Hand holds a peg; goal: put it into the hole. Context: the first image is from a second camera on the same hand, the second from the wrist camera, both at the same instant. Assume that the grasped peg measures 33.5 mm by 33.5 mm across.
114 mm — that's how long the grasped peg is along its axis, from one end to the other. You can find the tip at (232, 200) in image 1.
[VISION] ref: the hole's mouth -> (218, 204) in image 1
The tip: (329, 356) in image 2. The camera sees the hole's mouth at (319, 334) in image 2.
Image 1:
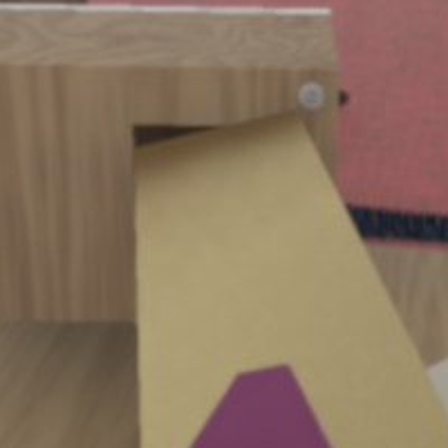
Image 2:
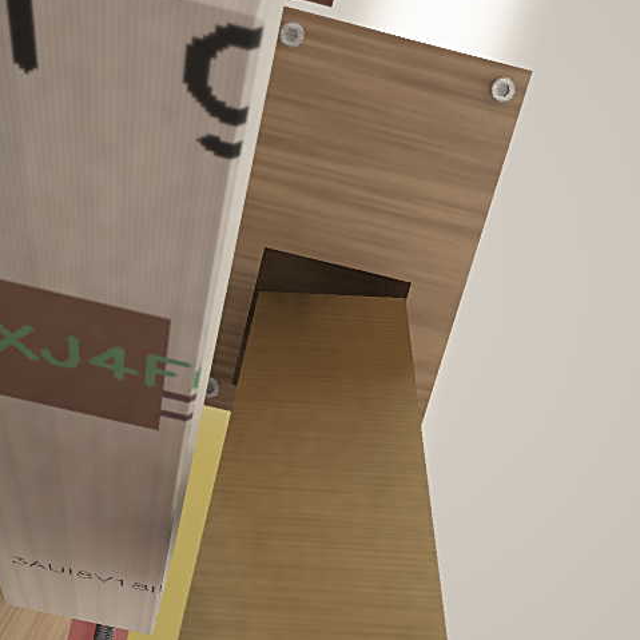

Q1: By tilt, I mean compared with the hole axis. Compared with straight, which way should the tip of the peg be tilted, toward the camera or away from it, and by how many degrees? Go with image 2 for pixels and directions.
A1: Away from the camera, 9°

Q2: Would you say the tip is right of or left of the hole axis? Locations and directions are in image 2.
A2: right

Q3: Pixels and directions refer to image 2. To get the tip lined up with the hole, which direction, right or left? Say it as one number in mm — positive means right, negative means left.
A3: -2.0

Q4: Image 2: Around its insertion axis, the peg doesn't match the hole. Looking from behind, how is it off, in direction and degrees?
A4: Counter-clockwise by 12°

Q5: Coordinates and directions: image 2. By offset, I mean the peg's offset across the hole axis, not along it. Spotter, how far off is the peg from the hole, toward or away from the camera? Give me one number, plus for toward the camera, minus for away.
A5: -4.0 mm

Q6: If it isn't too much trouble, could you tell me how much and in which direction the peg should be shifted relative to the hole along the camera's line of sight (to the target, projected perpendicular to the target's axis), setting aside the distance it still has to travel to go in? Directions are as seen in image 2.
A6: 4.0 mm toward the camera

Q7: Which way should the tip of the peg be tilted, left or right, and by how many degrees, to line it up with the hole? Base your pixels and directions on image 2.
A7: Left, 3 degrees

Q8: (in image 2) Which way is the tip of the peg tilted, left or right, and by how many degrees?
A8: Right, 3 degrees

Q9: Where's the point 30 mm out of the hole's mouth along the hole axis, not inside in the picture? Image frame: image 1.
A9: (206, 271)

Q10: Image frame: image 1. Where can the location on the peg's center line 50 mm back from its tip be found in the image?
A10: (264, 328)

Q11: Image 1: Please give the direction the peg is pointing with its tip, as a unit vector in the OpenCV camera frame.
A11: [-0.17, -0.27, 0.95]

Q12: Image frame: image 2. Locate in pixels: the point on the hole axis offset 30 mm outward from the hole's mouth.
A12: (321, 382)

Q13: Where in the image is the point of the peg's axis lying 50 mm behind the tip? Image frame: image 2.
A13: (322, 492)

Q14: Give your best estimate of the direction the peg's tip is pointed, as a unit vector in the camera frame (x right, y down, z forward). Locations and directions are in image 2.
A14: [0.05, -0.42, 0.91]

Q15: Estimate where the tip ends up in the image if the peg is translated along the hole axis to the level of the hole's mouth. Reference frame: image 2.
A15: (328, 349)

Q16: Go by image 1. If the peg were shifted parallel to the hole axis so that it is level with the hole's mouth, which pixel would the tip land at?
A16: (233, 191)

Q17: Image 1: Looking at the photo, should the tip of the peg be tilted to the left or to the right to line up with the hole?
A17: To the right.
